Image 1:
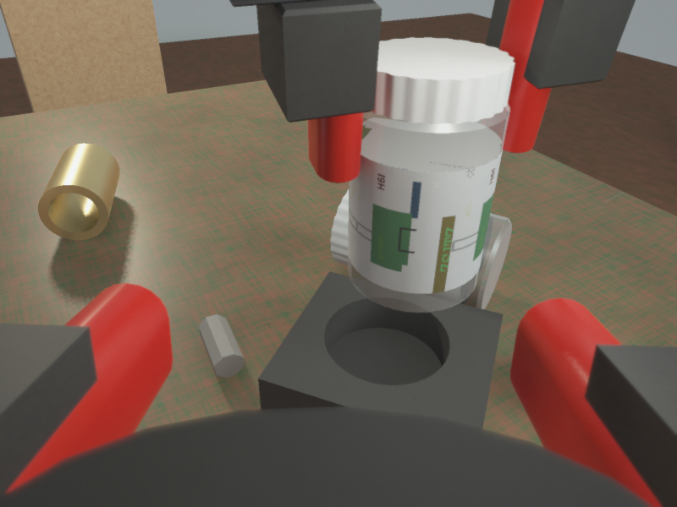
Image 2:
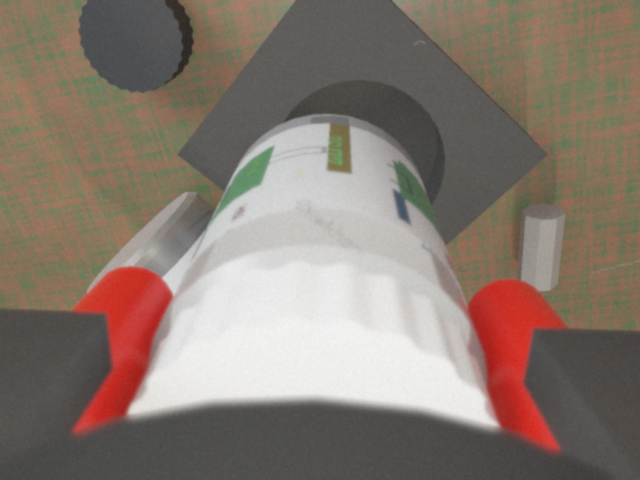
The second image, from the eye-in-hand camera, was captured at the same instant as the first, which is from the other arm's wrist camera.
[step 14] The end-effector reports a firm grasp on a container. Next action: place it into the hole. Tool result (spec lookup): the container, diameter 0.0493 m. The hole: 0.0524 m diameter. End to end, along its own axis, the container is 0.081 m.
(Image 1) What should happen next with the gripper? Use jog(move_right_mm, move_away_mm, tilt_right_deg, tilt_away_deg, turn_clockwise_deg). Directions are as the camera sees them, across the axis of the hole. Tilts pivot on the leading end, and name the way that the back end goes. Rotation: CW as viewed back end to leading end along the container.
jog(-6.8, -3.7, 2, 1, 0)

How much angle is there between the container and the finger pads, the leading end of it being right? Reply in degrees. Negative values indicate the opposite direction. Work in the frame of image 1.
-1
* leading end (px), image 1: [411, 274]
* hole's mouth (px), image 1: [386, 337]
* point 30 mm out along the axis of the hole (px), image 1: [393, 280]
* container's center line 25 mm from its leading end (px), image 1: [417, 218]
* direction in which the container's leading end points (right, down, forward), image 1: [0.00, 0.81, 0.58]
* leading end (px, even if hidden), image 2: [326, 207]
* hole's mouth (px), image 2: [357, 167]
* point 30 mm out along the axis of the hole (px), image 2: [357, 207]
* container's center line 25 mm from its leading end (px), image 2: [324, 255]
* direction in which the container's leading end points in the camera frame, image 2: [0.03, -0.46, 0.89]
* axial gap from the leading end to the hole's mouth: 31.2 mm
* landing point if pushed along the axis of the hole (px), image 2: [332, 166]
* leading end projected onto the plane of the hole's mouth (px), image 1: [403, 333]
